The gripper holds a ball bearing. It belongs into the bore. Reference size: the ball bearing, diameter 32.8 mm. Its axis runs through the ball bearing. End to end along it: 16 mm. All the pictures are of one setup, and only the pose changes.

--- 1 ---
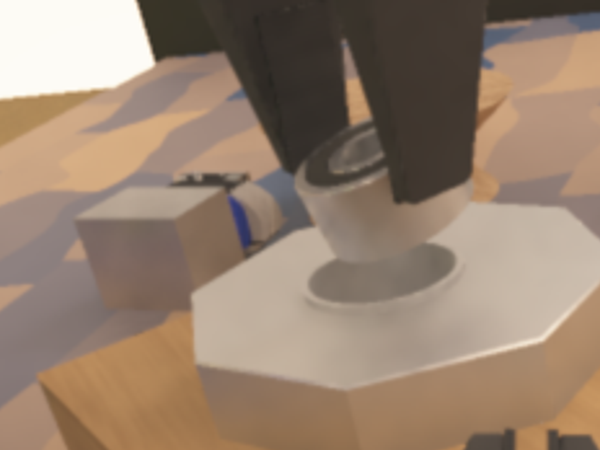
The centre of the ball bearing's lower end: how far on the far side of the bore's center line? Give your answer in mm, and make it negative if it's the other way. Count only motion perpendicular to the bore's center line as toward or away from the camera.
-8

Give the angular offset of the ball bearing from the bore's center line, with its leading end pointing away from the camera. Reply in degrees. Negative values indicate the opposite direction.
6

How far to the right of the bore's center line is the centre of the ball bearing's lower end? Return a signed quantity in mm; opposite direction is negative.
6

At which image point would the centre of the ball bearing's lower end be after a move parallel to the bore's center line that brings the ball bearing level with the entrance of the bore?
(414, 279)

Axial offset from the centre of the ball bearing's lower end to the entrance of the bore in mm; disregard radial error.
15 mm

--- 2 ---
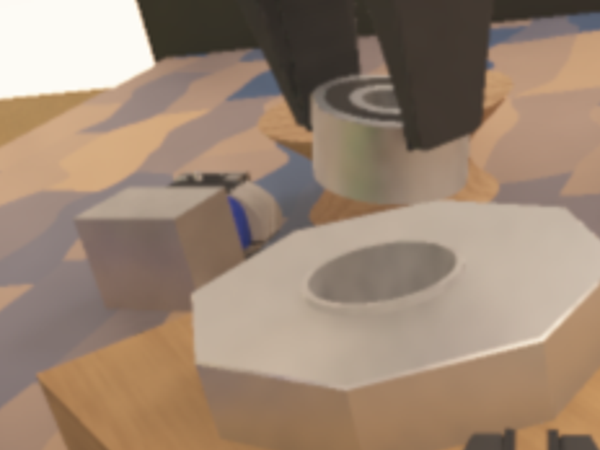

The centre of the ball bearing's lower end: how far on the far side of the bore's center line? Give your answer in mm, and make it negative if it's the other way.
3

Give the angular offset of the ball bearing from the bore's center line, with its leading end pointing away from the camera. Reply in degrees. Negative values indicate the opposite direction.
6

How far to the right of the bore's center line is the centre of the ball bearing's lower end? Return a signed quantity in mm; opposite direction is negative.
6

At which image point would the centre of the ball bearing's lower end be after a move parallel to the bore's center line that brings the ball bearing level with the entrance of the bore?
(408, 261)

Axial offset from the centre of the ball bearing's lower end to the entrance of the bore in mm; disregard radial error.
20 mm

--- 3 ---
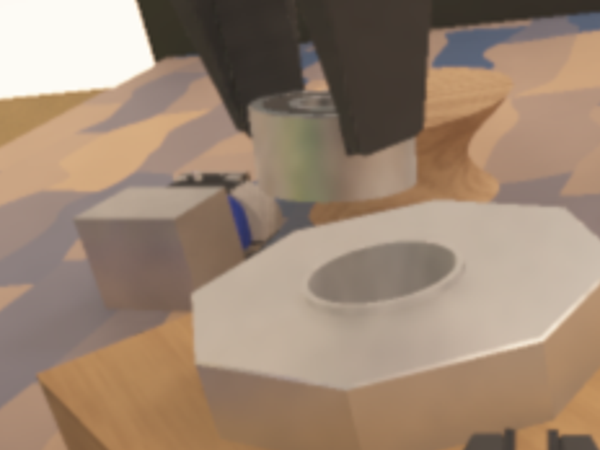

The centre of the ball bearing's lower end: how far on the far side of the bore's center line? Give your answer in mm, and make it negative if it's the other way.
-3

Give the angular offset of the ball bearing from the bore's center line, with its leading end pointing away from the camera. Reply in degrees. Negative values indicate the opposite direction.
-3

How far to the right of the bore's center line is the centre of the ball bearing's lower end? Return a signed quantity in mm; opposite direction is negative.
-5

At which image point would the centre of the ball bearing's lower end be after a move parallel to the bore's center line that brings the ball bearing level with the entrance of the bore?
(360, 281)

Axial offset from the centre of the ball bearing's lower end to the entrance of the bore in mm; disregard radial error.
22 mm

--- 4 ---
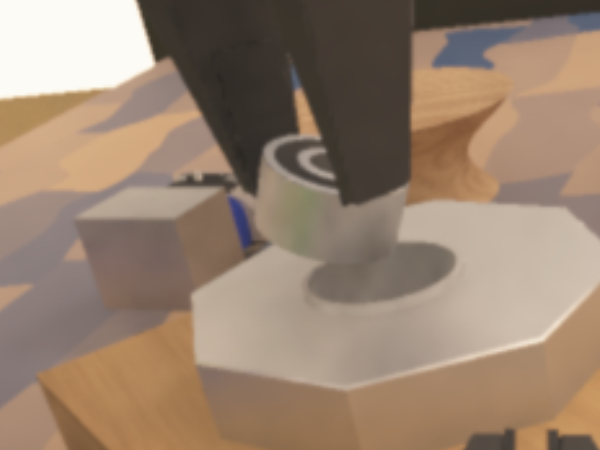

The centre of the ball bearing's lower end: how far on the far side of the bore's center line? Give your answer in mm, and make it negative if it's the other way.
16

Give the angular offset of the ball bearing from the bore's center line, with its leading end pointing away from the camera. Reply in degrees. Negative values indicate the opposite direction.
8

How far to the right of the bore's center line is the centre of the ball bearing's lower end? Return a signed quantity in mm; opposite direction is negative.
-10

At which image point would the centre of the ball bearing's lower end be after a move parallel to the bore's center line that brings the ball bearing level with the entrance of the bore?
(332, 254)

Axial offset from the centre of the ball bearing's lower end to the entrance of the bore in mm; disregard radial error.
6 mm

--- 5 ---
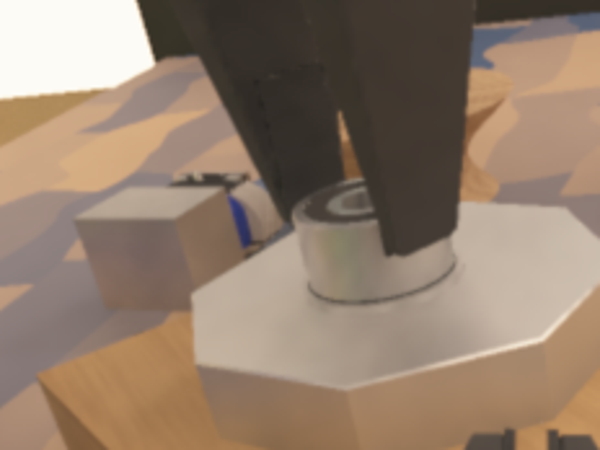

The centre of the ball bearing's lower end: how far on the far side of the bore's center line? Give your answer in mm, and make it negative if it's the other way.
0

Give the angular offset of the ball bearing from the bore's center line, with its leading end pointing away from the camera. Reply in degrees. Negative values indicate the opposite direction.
0

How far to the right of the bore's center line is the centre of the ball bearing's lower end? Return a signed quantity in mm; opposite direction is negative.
0

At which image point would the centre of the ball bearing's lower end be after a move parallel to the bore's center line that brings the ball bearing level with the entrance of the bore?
(382, 270)

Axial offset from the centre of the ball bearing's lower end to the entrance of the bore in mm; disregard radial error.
1 mm

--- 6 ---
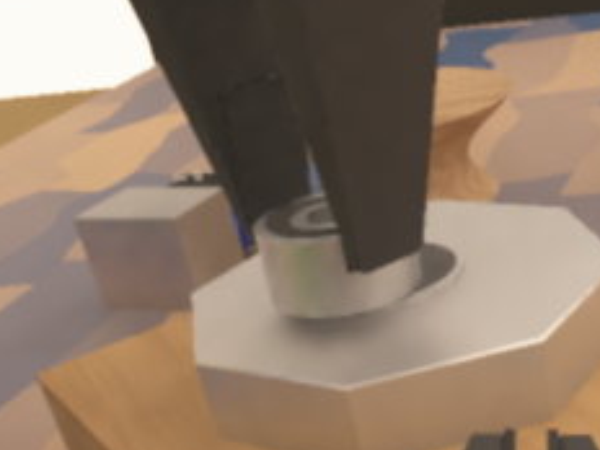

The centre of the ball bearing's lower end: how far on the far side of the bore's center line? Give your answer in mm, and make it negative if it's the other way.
-6

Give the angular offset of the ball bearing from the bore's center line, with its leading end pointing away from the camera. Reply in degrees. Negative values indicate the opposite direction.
-1

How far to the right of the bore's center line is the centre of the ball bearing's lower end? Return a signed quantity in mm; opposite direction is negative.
-8

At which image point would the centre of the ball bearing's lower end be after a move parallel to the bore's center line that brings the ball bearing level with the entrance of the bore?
(347, 287)

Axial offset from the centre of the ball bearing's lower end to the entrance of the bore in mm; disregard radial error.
1 mm

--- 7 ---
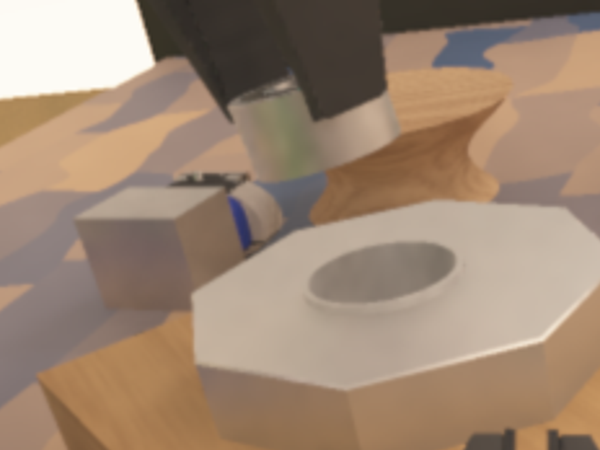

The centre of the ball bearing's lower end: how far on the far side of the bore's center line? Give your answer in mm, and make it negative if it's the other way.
9

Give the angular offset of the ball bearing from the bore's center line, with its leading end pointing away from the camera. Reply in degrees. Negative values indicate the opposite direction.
-5

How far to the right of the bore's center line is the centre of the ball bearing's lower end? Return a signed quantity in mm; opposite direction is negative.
-6

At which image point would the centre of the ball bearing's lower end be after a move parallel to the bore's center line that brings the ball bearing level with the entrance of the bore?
(353, 261)

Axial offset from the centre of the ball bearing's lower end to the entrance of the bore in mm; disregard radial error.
25 mm

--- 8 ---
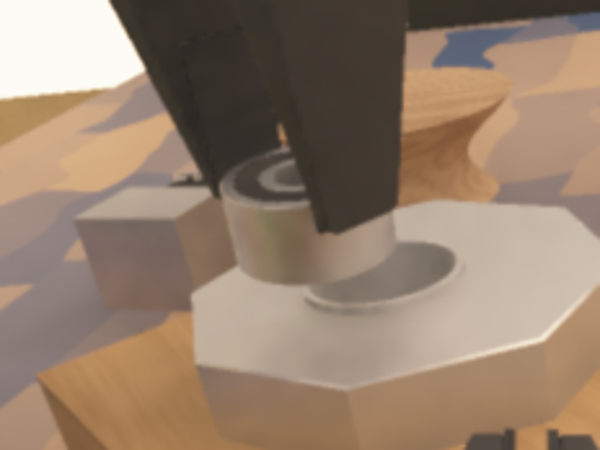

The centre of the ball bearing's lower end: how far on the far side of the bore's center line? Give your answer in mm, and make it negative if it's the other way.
-11

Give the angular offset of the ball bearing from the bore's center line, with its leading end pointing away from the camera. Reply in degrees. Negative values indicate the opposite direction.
5

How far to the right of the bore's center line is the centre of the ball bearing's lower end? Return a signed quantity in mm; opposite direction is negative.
-12

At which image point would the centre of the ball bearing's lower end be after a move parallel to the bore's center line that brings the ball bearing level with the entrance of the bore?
(330, 300)

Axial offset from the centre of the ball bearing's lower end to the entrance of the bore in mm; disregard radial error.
12 mm
